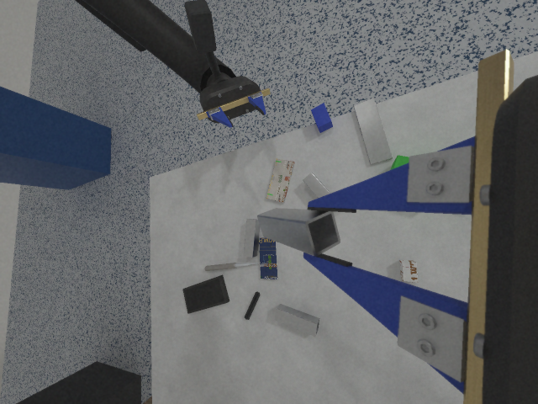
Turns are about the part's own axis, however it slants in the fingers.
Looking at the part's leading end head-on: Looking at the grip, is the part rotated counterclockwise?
no

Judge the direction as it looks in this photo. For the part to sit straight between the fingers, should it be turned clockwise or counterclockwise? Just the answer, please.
clockwise
